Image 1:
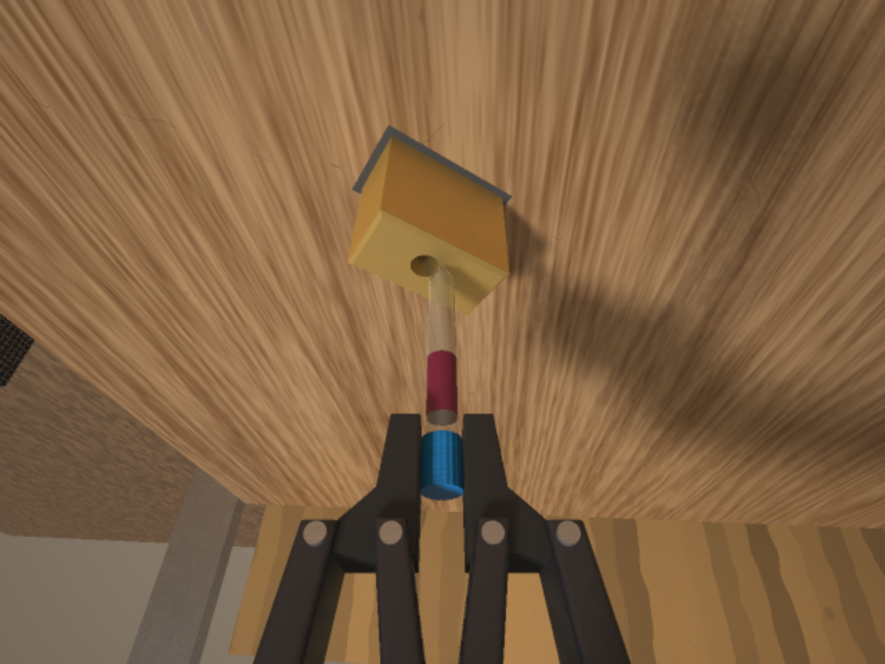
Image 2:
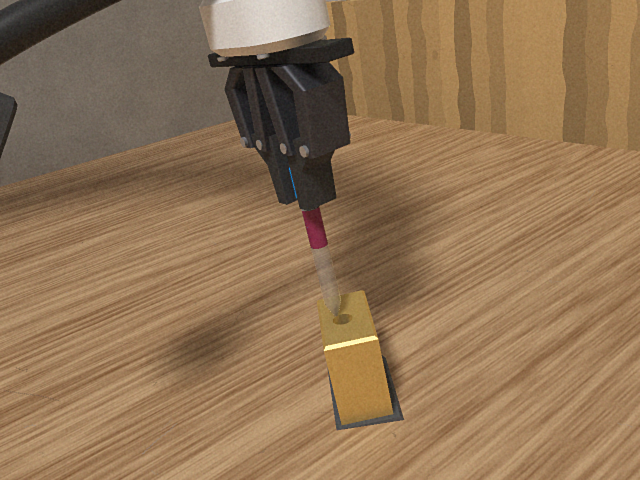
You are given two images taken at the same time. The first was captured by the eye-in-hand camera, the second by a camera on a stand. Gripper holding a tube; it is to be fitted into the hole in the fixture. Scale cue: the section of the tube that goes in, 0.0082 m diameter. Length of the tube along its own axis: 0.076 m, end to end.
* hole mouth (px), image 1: (425, 266)
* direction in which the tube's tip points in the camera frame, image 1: [0.00, -0.79, 0.62]
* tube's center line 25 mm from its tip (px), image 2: (325, 269)
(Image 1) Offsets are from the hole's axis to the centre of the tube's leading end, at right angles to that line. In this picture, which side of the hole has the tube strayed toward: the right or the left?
It has strayed toward the right.
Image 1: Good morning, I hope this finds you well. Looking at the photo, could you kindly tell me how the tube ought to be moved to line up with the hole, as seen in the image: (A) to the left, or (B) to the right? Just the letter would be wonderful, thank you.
A
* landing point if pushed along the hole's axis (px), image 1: (441, 266)
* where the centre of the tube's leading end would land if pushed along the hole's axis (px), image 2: (336, 315)
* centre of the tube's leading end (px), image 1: (441, 267)
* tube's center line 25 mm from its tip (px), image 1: (441, 325)
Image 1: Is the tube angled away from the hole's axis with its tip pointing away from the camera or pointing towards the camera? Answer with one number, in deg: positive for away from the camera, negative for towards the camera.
0
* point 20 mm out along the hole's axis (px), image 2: (334, 282)
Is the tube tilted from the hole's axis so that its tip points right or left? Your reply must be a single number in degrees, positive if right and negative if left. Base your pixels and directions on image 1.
-1
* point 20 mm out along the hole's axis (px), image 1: (422, 311)
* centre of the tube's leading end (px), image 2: (336, 315)
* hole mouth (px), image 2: (342, 319)
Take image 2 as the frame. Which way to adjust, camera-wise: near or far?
Near.
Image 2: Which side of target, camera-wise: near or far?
Far.
